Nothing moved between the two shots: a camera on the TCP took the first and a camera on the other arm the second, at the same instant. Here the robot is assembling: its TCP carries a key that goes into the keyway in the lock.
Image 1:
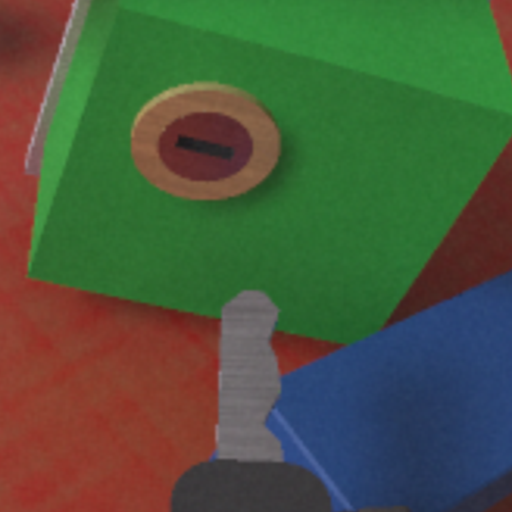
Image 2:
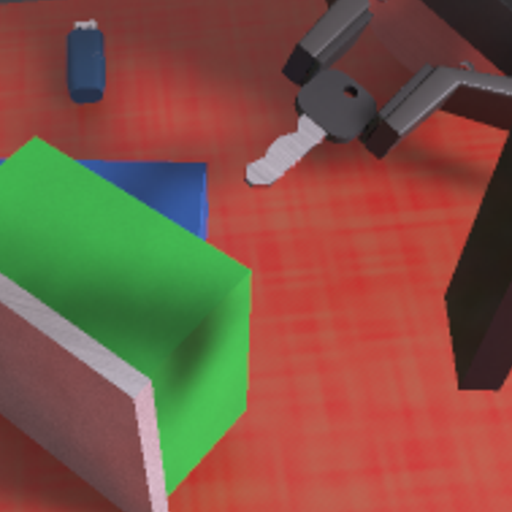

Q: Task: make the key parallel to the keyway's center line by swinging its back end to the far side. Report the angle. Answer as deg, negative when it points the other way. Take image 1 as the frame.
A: -1

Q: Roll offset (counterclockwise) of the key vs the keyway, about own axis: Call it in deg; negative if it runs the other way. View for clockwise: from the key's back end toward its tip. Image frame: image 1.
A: +16

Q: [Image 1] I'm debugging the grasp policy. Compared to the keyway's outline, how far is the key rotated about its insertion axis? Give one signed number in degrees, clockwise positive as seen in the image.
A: -16°

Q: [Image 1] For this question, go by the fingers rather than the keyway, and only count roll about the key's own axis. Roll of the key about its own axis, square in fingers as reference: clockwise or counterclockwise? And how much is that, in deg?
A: Clockwise, 5°

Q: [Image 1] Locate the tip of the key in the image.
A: [252, 295]

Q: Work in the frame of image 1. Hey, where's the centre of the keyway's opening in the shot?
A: [205, 147]

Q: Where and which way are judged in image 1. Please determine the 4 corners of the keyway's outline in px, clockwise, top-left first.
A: [179, 134], [236, 148], [230, 160], [174, 146]

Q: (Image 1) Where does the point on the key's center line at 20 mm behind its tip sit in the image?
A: [251, 424]

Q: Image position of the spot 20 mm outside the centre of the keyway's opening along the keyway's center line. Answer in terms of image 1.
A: [205, 247]

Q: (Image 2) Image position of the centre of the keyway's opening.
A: [189, 277]

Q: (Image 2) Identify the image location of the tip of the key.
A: [248, 182]

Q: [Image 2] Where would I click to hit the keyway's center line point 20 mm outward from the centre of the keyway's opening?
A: [243, 224]

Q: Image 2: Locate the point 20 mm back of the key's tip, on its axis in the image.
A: [299, 138]

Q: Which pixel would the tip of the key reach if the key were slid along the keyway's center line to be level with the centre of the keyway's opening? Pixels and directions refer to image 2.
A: [170, 258]

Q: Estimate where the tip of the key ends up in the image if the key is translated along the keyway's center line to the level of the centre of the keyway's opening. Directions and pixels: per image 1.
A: [246, 143]

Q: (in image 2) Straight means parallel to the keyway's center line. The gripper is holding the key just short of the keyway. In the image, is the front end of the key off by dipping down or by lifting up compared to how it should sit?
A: up

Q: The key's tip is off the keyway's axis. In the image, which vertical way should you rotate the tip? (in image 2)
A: Down
